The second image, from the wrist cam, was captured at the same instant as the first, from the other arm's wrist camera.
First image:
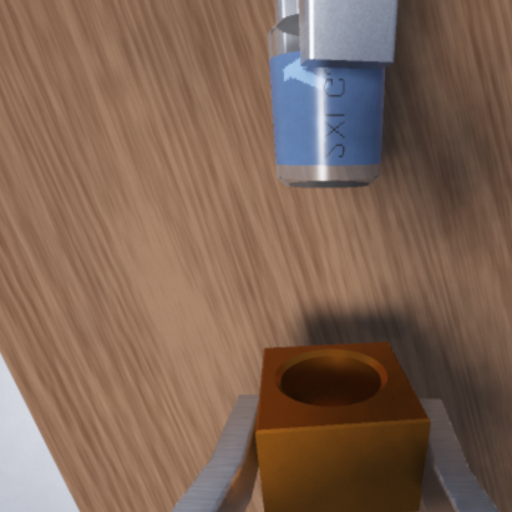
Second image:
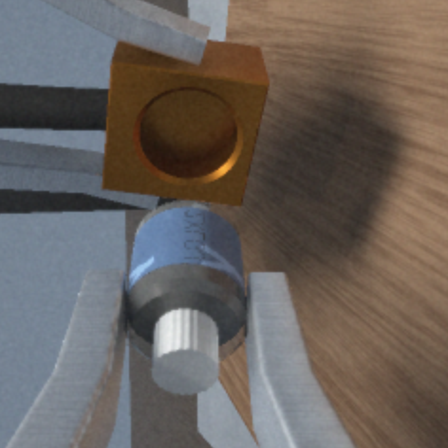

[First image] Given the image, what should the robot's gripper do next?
It's lined up and straight, so slide it straight in.
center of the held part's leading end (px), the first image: (328, 184)
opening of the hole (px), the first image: (330, 374)
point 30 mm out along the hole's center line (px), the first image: (330, 292)
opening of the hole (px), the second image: (188, 138)
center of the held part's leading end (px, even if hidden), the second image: (187, 240)
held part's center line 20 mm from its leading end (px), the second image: (186, 288)
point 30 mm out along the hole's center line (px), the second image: (187, 181)
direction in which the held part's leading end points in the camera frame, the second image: [0.01, -0.56, 0.83]
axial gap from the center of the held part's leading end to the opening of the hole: 61.6 mm
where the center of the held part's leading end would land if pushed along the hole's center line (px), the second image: (189, 138)
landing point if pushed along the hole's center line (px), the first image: (330, 373)

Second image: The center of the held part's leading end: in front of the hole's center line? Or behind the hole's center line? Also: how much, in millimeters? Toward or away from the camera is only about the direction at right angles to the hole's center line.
0.2 mm in front
